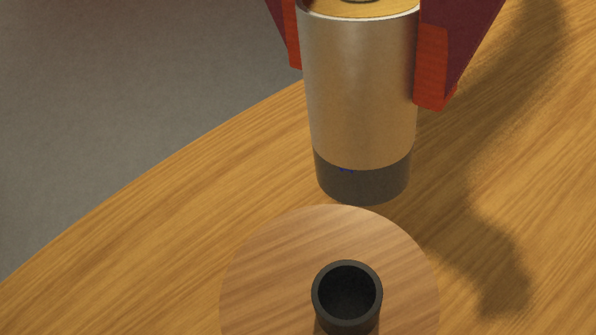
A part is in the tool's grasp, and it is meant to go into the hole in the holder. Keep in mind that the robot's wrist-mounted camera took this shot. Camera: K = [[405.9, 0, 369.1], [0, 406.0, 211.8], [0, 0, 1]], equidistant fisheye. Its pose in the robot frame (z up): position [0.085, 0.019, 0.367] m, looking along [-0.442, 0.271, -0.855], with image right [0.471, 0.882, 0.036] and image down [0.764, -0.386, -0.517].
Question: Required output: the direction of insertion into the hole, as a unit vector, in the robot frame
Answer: [0.00, 0.00, -1.00]

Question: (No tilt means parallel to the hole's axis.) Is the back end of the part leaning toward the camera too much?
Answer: No

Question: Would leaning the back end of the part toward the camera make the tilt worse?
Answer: No

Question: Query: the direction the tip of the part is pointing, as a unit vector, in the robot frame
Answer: [0.13, -0.03, -0.99]

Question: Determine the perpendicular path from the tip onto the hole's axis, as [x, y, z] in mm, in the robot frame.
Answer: [0.3, -6.5, 0.0]

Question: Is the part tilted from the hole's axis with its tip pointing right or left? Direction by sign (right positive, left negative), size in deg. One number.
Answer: 1.9

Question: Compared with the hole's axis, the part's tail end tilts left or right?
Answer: left

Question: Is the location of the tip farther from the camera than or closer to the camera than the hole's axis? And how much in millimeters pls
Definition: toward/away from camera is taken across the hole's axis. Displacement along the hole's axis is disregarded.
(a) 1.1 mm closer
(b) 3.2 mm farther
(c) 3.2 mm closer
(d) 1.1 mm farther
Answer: b

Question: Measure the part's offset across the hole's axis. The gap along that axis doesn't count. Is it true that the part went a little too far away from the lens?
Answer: Yes

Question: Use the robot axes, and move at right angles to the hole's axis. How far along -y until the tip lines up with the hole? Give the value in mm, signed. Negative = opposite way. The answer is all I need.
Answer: 6.5

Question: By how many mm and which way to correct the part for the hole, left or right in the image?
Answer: 5.6 mm left

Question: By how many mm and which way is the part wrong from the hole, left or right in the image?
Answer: 5.6 mm right
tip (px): (363, 170)
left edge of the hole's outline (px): (317, 291)
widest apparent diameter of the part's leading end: 94 px
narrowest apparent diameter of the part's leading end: 67 px
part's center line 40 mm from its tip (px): (361, 38)
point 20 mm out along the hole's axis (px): (346, 275)
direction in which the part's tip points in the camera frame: [0.00, 0.63, 0.78]
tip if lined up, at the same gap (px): (342, 180)
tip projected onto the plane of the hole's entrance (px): (359, 285)
